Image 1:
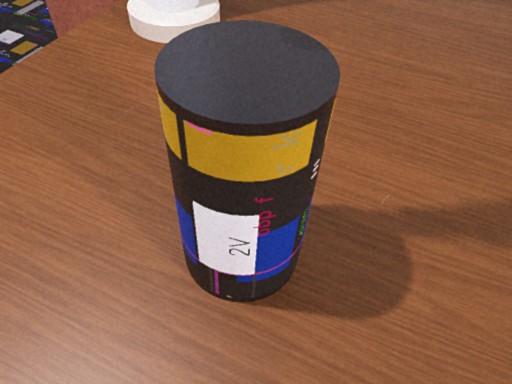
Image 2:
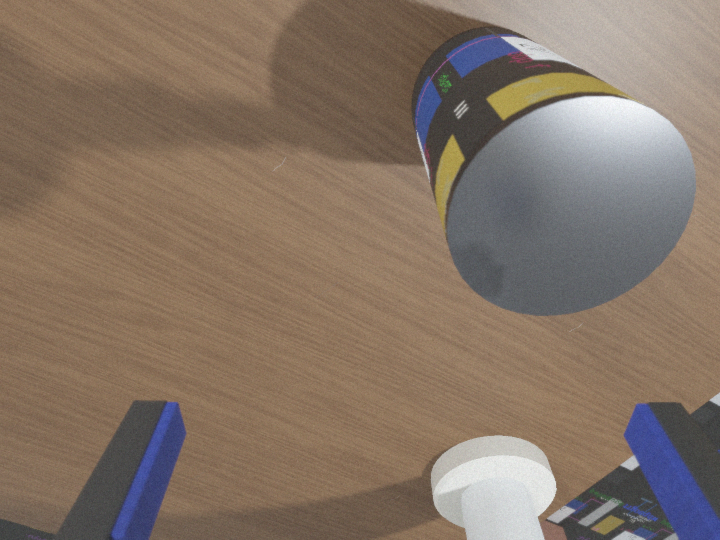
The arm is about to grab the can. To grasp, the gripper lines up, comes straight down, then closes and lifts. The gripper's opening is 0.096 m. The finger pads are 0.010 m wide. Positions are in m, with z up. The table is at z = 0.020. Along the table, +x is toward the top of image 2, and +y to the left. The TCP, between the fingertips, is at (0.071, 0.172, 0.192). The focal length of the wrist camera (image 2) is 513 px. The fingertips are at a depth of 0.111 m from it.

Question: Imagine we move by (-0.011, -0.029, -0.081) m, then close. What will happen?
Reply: It slips out as the fingers close.

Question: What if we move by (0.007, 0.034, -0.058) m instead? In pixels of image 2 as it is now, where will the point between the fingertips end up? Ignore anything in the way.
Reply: (282, 252)

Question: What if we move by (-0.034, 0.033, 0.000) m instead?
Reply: (266, 511)

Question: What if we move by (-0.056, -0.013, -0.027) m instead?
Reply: (433, 473)

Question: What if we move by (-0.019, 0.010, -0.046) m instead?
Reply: (360, 345)

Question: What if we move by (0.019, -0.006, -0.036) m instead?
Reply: (422, 254)

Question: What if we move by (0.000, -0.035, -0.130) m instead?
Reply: (464, 181)
